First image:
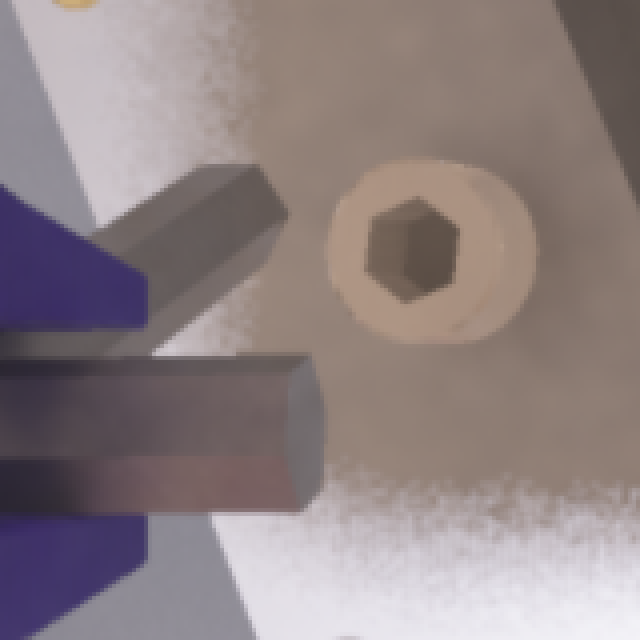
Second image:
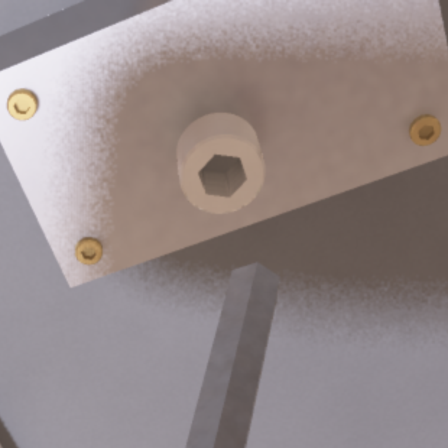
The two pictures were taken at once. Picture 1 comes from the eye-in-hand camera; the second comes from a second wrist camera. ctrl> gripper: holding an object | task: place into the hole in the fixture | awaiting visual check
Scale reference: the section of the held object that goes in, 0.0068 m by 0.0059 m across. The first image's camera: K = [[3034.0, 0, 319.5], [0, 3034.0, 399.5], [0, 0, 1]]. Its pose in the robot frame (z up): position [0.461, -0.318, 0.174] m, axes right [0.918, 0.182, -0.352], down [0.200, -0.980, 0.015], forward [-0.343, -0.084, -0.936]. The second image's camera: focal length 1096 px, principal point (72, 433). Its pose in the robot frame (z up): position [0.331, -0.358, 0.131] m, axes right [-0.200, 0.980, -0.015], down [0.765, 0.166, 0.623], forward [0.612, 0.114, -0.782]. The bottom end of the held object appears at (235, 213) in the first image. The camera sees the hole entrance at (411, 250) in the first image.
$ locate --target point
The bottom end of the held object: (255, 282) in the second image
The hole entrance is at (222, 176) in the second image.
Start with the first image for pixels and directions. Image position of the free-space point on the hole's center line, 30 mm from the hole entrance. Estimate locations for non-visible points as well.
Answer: (242, 233)
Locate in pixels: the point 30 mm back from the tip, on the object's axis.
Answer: (62, 335)
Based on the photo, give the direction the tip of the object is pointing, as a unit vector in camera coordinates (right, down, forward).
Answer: [0.25, -0.25, 0.94]
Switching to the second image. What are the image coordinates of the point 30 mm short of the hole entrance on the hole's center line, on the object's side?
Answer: (245, 282)
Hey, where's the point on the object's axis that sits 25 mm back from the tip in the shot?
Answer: (223, 417)
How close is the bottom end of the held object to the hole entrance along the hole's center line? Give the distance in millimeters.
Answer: 31 mm
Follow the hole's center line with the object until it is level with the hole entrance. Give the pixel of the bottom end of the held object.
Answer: (230, 174)
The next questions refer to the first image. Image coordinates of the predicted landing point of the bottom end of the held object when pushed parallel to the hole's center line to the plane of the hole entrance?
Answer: (408, 233)
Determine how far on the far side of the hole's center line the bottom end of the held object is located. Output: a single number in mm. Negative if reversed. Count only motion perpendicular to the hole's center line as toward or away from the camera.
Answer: 0
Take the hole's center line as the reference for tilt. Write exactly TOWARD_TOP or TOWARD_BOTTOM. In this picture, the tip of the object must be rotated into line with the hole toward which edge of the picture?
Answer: TOWARD_BOTTOM
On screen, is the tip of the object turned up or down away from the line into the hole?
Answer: up
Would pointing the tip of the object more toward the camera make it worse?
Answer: No
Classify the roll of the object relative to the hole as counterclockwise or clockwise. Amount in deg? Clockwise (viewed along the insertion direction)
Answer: clockwise, 23°
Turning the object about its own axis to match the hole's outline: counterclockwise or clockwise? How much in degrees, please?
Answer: counterclockwise, 23°
